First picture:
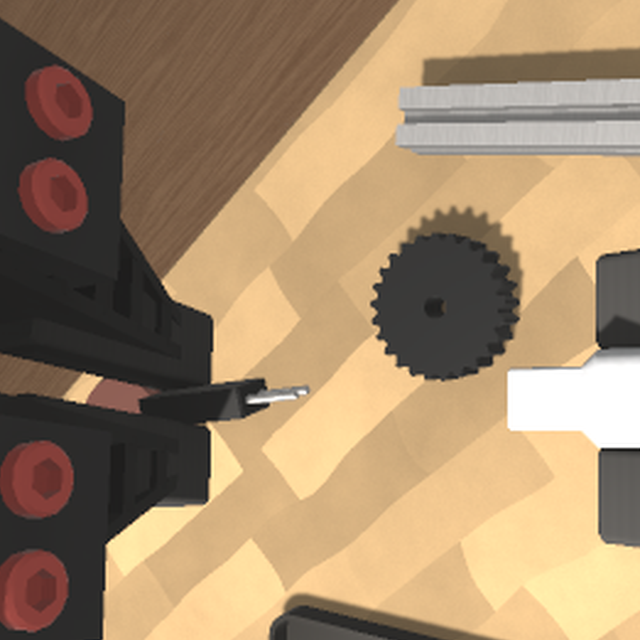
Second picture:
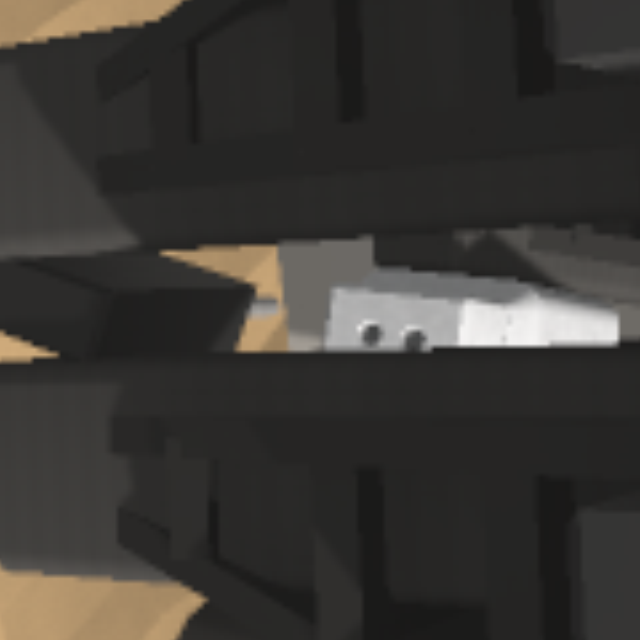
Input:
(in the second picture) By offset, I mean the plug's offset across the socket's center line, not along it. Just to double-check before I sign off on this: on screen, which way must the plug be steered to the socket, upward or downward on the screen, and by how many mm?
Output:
Downward, 1 mm
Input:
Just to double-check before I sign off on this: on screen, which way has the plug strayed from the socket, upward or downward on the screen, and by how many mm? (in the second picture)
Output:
Upward, 1 mm
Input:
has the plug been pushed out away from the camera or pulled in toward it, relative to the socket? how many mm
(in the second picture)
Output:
pulled in toward the camera, 1 mm
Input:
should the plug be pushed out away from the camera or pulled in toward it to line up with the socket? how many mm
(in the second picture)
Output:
pushed out away from the camera, 1 mm
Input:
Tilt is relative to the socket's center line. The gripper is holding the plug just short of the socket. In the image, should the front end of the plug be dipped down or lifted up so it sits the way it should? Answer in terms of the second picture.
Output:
down
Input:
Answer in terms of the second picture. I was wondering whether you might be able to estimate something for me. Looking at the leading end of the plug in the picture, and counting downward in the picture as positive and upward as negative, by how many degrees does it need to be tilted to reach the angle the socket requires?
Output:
+5°
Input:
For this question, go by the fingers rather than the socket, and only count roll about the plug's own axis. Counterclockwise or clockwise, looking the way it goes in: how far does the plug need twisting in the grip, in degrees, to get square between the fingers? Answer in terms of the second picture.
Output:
counterclockwise, 21 degrees
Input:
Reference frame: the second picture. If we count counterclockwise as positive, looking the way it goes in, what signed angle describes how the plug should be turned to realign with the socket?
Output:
12°
